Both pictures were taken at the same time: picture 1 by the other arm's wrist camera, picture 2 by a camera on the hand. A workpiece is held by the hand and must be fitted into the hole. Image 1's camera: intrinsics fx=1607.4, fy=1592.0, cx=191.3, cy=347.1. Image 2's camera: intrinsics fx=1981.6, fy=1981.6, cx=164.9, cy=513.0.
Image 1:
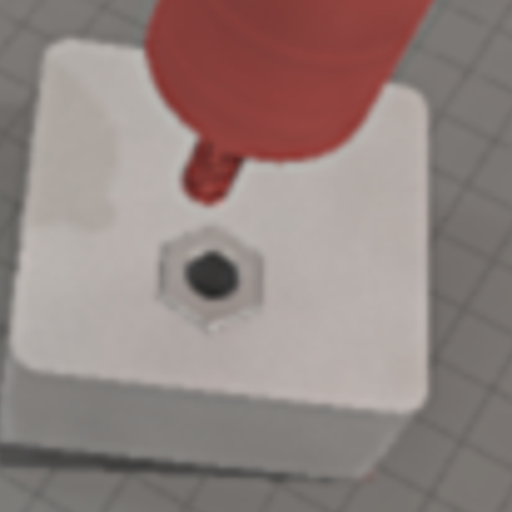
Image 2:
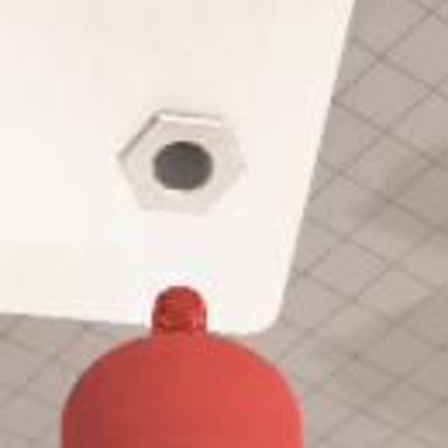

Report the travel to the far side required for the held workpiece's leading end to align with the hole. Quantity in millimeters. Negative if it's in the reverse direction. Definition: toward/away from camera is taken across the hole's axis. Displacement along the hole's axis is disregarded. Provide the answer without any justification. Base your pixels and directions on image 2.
-4.2
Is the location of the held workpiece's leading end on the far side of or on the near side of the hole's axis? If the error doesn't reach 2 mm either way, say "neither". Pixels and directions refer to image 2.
far side
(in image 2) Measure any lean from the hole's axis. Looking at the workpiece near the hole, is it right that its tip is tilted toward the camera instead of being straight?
No
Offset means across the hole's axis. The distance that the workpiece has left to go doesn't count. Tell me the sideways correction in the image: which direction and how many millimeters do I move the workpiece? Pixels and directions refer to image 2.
Right, 1.7 mm
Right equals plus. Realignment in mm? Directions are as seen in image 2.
1.7 mm
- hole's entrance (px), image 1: (212, 274)
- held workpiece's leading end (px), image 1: (204, 185)
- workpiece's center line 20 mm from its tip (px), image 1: (252, 82)
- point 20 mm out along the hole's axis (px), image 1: (242, 197)
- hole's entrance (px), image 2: (182, 168)
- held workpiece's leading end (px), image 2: (179, 307)
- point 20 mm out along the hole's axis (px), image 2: (192, 272)
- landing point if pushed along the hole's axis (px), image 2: (170, 199)
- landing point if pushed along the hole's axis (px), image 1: (177, 264)
